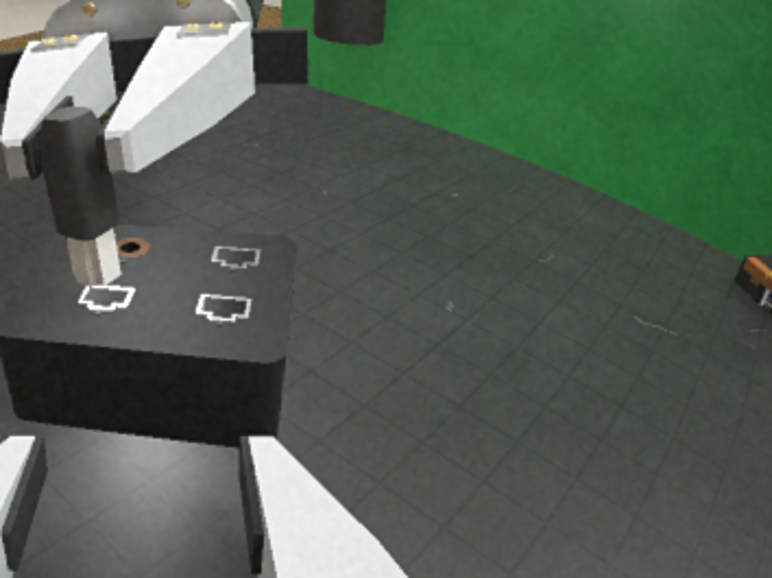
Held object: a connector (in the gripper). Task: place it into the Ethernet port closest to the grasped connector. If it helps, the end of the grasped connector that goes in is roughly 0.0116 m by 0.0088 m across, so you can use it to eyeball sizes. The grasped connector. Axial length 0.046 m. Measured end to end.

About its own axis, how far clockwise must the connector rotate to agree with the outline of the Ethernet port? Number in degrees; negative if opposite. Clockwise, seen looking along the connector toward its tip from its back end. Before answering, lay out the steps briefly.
Across its tip, its midline runs from (86, 283) to (108, 268)
Matched to the Ethernet port, that would run from (92, 284) to (101, 267)
So it's rolled about 26° clockwise
Final answer: -26
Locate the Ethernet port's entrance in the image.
(106, 295)
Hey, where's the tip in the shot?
(97, 275)
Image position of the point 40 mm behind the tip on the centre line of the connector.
(71, 137)
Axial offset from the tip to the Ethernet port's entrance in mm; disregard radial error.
9.1 mm
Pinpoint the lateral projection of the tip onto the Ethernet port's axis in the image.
(103, 268)
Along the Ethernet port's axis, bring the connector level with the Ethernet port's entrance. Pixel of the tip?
(100, 303)
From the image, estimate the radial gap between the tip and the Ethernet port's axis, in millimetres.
4.0 mm
